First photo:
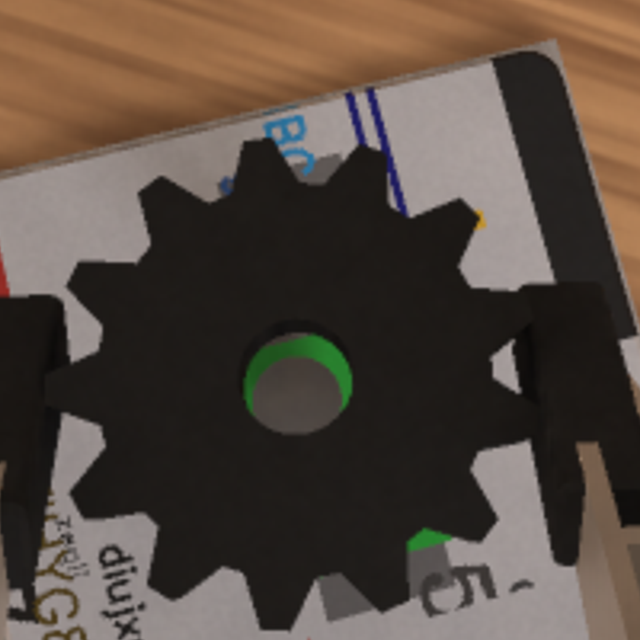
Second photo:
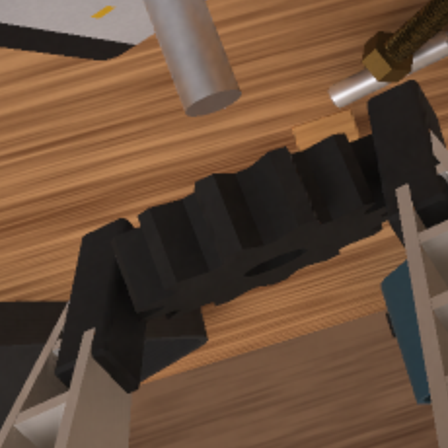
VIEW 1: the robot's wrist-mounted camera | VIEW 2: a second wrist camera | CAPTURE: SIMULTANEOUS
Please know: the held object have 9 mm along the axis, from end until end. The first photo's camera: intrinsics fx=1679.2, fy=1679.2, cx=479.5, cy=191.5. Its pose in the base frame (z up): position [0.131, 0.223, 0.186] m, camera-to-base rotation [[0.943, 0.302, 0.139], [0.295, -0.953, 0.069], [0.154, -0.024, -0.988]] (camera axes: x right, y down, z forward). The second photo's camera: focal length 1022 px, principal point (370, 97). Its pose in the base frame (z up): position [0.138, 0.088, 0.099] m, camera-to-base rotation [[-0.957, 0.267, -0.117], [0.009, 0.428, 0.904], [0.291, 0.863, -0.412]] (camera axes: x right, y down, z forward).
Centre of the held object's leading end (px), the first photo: (298, 386)
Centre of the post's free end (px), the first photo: (297, 400)
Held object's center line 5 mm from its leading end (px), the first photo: (297, 381)
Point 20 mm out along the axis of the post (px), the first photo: (297, 378)
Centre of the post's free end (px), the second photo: (213, 103)
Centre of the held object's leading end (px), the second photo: (248, 197)
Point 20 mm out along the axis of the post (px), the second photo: (267, 242)
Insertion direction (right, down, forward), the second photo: [-0.38, -0.89, 0.25]
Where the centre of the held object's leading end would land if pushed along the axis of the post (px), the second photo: (212, 103)
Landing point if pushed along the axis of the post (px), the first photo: (298, 400)

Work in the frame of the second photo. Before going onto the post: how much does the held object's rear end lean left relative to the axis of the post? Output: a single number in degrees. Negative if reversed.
-1

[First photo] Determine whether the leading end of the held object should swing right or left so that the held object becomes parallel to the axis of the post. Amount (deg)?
1° left
